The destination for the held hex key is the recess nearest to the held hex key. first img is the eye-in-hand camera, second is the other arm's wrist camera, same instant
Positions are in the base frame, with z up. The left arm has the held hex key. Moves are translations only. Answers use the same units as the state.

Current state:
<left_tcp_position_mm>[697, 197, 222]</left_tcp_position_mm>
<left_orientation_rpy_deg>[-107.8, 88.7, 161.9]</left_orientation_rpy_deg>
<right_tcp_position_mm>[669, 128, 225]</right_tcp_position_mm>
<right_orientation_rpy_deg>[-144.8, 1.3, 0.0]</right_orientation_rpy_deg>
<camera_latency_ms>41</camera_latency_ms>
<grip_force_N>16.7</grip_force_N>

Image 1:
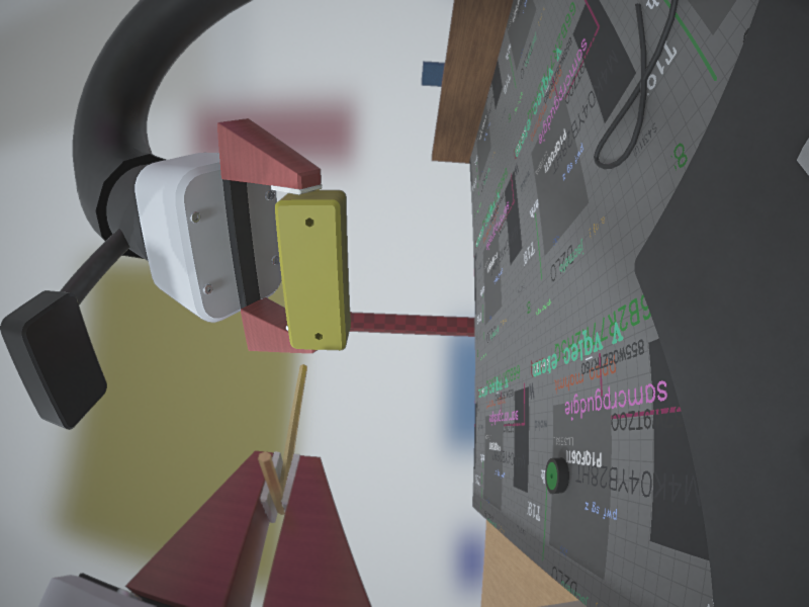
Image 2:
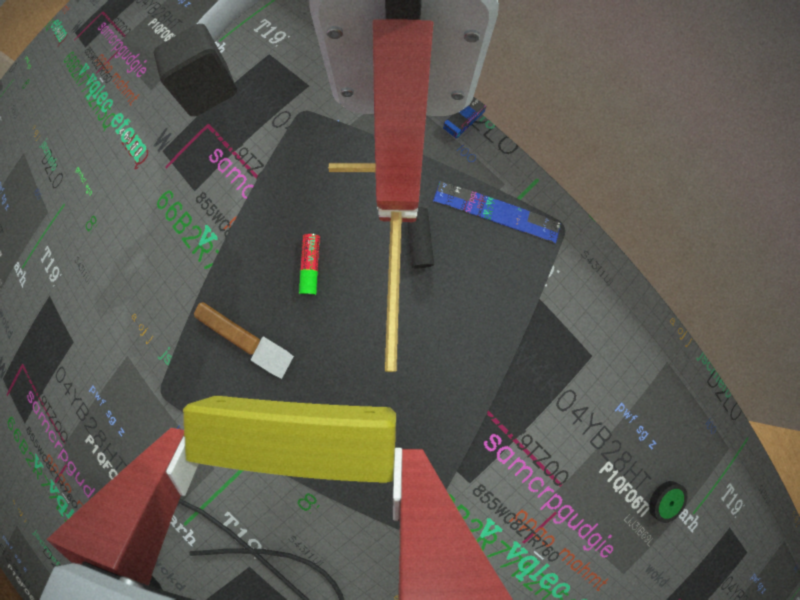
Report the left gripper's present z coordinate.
222
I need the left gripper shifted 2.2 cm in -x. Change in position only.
[-22, 0, 0]
